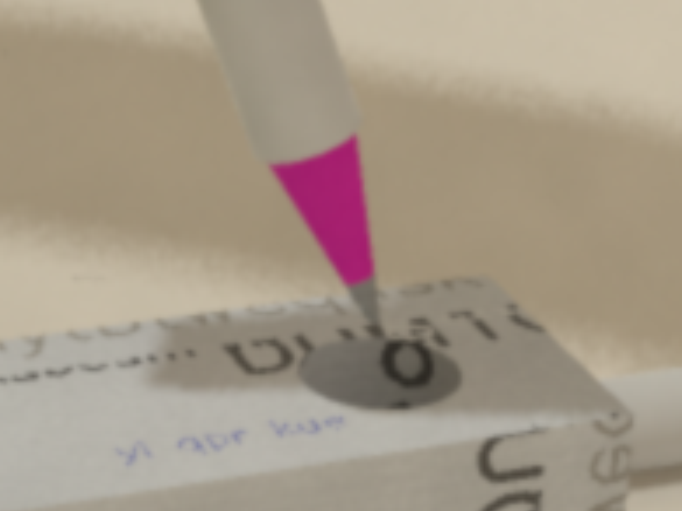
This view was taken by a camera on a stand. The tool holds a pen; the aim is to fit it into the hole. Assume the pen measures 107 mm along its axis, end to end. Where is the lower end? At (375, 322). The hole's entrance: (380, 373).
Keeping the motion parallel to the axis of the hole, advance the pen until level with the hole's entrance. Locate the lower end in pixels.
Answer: (370, 396)
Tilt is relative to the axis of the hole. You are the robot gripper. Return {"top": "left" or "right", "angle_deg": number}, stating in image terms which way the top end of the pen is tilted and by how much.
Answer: {"top": "left", "angle_deg": 21}
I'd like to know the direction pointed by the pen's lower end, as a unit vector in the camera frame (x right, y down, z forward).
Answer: [0.28, 0.88, 0.39]
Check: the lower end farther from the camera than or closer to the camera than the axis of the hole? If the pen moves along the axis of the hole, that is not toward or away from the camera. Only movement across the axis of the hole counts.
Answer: Closer
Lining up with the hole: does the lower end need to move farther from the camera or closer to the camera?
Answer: Farther
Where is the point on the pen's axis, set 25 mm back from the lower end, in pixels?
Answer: (282, 64)
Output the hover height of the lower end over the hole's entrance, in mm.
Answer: 7 mm
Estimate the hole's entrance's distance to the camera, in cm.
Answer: 35.9 cm
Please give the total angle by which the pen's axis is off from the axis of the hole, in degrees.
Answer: 21°
